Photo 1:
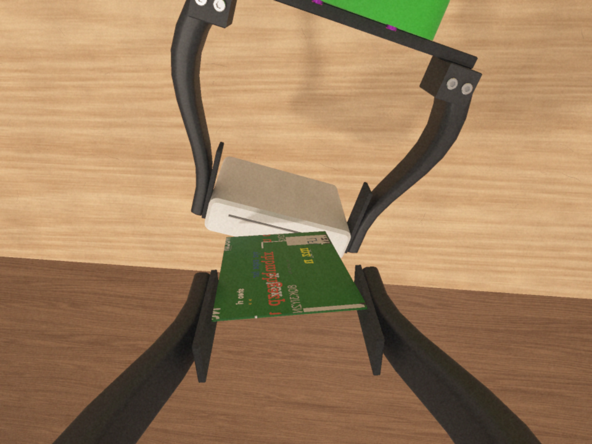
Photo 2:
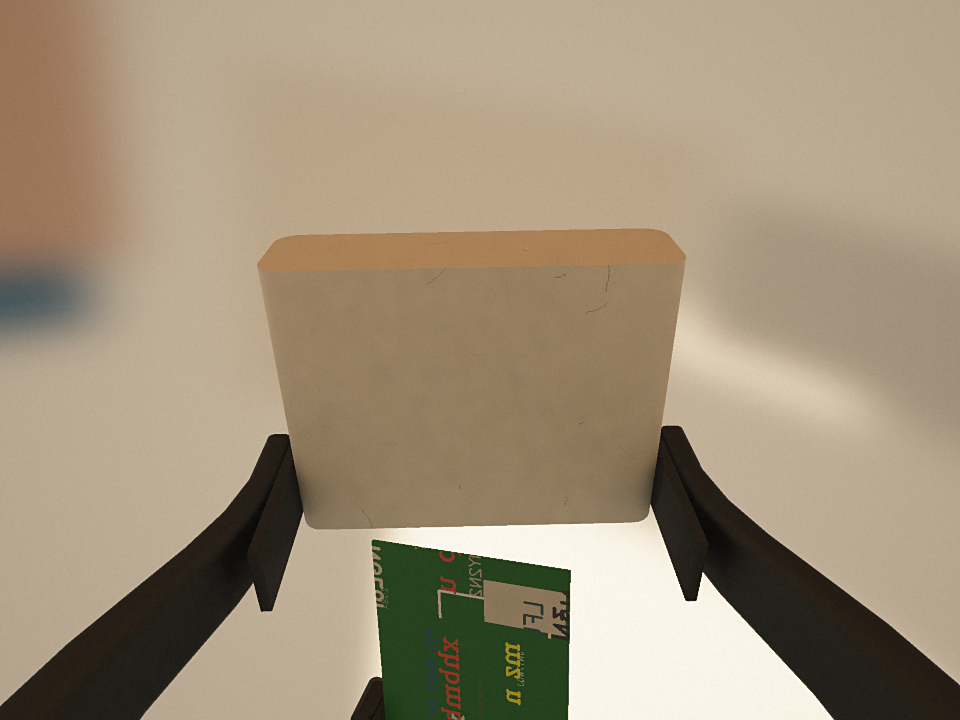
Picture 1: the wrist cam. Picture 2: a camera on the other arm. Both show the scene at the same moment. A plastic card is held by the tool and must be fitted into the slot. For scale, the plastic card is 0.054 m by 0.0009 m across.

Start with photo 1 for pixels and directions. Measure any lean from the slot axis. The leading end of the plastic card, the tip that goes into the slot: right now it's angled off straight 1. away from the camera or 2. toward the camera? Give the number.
1
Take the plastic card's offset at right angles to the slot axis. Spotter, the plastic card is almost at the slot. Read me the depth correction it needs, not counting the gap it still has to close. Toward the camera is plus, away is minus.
-2.6 mm
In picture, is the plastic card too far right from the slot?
Yes
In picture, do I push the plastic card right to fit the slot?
No
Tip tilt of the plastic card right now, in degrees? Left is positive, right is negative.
+3.7°
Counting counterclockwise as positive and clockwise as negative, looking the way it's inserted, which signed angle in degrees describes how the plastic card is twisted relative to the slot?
18.0°
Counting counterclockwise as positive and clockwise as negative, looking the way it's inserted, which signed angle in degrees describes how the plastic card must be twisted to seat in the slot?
-18.0°
